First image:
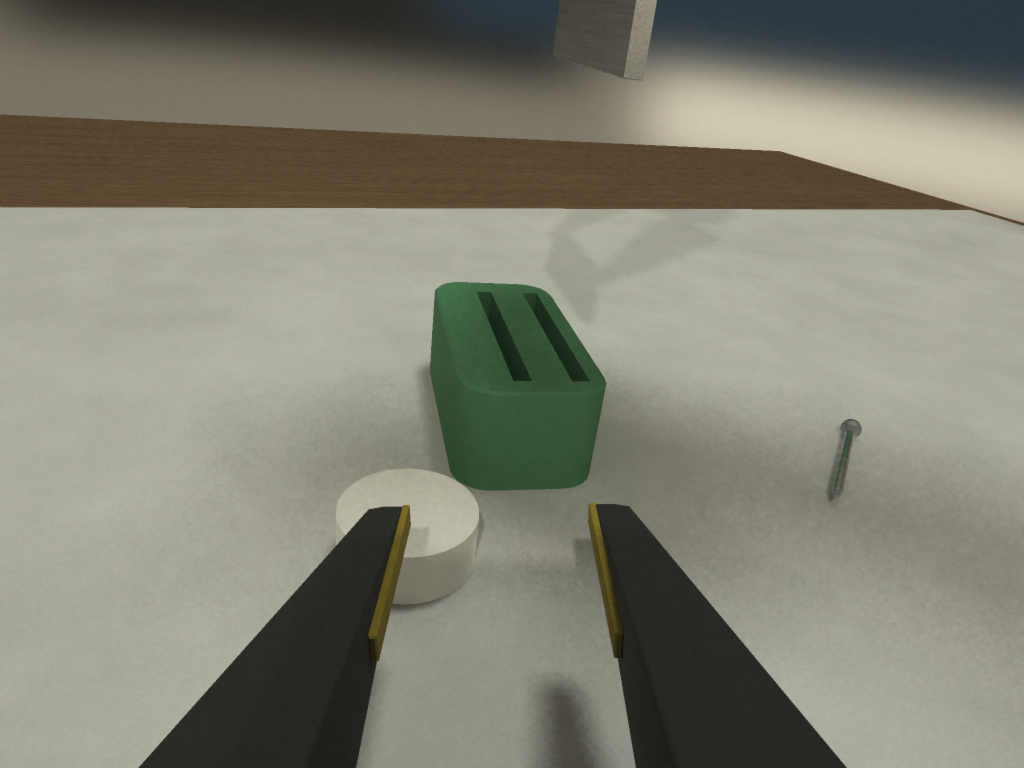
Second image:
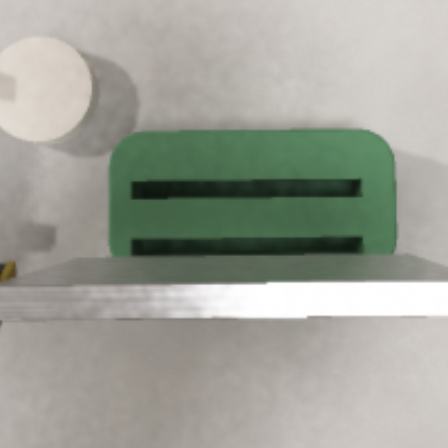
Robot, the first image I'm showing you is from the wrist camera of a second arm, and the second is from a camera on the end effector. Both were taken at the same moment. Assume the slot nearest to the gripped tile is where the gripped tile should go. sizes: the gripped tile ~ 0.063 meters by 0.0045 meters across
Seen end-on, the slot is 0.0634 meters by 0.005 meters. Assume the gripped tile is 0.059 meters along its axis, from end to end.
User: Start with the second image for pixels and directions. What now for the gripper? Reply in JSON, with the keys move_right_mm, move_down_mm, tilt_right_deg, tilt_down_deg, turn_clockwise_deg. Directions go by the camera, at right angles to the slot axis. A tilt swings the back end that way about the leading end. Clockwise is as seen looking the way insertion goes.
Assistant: {"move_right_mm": 0.0, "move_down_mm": 0.0, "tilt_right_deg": 0, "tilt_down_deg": 0, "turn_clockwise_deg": 0}
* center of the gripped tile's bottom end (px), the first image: (591, 66)
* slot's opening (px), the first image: (552, 331)
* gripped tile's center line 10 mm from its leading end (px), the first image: (597, 22)
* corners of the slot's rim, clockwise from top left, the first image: (522, 293), (536, 293), (590, 381), (572, 381)
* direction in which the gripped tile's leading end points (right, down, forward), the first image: [-0.11, 0.88, 0.45]
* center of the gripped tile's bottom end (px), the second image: (244, 267)
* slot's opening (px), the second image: (247, 246)
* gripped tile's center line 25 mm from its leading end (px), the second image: (242, 278)
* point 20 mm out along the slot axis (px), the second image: (246, 251)
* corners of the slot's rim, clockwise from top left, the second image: (131, 239), (363, 236), (363, 254), (131, 257)
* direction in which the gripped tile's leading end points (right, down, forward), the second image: [-0.01, 0.11, 0.99]
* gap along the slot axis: 73.6 mm
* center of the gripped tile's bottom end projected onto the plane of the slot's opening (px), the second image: (247, 246)
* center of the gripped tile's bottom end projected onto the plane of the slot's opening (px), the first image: (552, 331)
